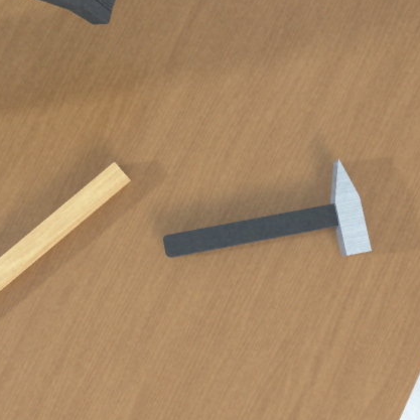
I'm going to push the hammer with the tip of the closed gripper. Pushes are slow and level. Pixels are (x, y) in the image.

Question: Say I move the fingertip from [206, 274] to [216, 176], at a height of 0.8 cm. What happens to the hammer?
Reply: It slides, and turns clockwise by about 35° (seen from above).
